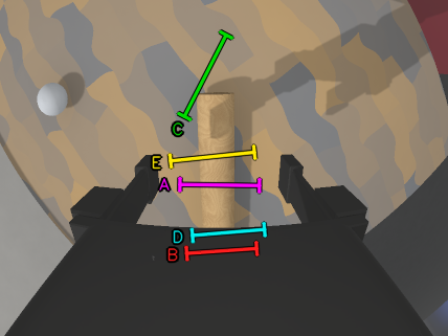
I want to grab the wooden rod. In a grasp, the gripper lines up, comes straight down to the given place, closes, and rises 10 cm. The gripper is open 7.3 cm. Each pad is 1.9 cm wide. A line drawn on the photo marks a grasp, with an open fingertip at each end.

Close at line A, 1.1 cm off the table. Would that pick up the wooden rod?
Yes
